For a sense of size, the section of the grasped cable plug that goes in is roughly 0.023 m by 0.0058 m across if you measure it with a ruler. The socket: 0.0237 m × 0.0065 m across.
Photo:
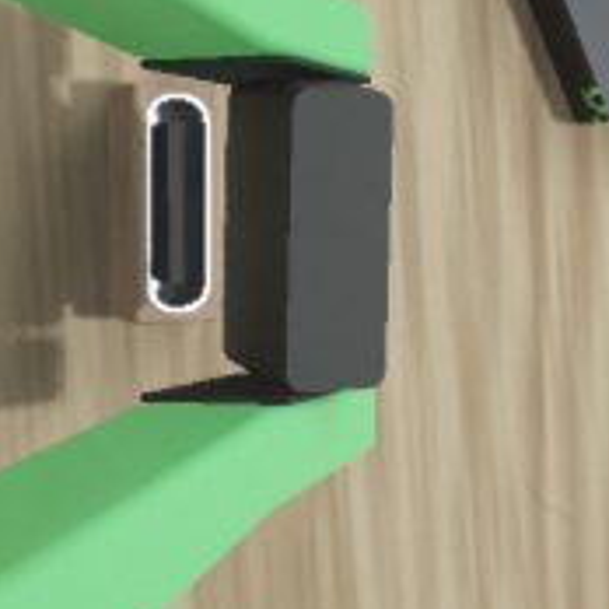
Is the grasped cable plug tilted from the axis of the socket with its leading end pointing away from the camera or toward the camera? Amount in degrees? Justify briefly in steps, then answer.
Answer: If it were straight, the grasped cable plug would be seen about 21° from end-on
It's seen about 17° from end-on
Its rear end leans 21 - 17 = 4° toward the camera, so its leading end points away from the camera
Answer: 4° away
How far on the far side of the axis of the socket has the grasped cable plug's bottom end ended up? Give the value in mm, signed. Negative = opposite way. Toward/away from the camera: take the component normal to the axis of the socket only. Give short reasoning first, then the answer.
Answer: Leading end at (249,216), socket at (178,203)
Gap along the axis ≈ 17.2 mm
Pushed straight in, it lands at (195,214)
Its miss has a component of 17.1 px away from the camera
Scale that way ≈ 8.48 px/mm
Offset = 17.1 / 8.48 = 2.0 mm
Answer: 2.0
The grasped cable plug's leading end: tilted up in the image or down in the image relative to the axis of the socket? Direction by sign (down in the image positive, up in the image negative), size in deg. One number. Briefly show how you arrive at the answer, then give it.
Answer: Leading end at (249,216)
20 mm back along its center line: (312,233)
If it were straight, that would be at (327,219)
The difference has a component of 14.1 px down in the image
At about 10.86 px/mm, that's 14.1 / 10.86 = 1.3 mm
Its rear end leans asin(1.3 / 20) = 4° that way, so its leading end points up in the image
Answer: -4
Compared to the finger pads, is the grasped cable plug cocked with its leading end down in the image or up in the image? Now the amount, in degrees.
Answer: 5° up
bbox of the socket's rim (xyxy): [150, 98, 206, 307]
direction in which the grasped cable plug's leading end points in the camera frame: [-0.41, -0.07, 0.91]
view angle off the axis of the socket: 18°
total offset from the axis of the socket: 2.4 mm
